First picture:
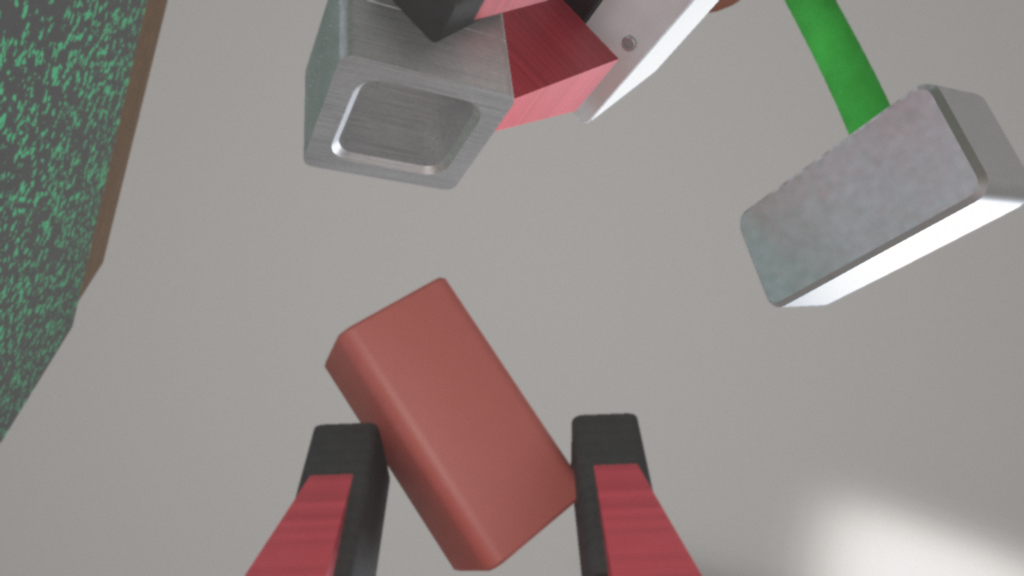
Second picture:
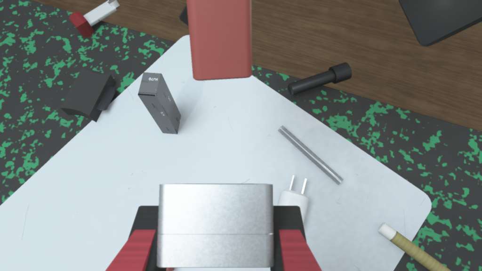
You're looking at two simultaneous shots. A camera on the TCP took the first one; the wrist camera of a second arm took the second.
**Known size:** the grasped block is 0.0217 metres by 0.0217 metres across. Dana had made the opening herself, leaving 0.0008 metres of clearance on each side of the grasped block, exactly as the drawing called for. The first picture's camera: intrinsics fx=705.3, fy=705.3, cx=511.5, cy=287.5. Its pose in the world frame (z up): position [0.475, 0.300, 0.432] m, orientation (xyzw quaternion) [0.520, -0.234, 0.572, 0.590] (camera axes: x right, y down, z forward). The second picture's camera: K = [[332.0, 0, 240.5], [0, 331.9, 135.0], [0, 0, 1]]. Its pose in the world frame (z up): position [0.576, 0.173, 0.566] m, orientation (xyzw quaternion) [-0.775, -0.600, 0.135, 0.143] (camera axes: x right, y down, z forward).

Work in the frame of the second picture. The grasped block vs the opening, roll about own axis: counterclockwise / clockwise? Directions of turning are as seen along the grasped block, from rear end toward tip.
Counterclockwise

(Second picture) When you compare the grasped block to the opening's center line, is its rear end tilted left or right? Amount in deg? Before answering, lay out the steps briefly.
Tip at (221, 72)
20 mm back along its center line: (218, 18)
If it were straight, that would be at (221, 23)
The difference has a component of 3.0 px left
At about 2.65 px/mm, that's 3.0 / 2.65 = 1.1 mm
Its rear end leans asin(1.1 / 20) = 3° that way, so its tip points right
Answer: Left, 3 deg

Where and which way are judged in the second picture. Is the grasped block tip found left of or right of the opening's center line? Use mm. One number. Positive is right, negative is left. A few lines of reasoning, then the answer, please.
Tip at (221, 72), opening at (219, 183)
Gap along the axis ≈ 42.6 mm
Pushed straight in, it lands at (220, 183)
Its miss has a component of 0.7 px right
Scale that way ≈ 2.78 px/mm
Offset = 0.7 / 2.78 = 0.3 mm
Answer: 0.3

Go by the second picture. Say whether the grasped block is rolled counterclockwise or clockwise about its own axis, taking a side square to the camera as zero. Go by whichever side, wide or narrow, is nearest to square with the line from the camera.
Counterclockwise

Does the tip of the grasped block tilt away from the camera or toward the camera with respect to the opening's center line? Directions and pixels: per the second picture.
Away

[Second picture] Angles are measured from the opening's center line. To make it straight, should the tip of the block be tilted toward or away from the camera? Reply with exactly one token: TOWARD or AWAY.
TOWARD

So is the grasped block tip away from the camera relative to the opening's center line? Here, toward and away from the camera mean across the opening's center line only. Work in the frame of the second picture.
Yes

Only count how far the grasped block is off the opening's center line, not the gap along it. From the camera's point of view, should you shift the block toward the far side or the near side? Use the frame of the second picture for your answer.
The near side

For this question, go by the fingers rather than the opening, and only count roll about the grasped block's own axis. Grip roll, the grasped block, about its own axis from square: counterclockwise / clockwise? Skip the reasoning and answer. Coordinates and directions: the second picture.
Clockwise
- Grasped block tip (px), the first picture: (382, 321)
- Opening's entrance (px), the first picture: (405, 132)
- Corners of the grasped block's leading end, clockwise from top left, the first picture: (339, 332), (444, 274), (416, 312), (324, 365)
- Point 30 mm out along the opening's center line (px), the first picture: (412, 261)
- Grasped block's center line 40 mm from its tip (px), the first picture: (509, 515)
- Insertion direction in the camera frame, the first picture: [-0.11, -0.90, 0.42]
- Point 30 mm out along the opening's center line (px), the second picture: (220, 100)
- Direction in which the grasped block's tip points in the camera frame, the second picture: [0.02, 0.91, 0.42]
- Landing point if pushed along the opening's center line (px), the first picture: (376, 126)

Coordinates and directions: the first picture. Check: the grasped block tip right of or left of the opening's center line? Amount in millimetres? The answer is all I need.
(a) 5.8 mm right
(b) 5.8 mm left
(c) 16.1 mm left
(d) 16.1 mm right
b

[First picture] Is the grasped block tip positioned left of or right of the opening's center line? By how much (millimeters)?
Left, 5.8 mm

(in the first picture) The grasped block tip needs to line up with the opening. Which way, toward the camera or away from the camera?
Away
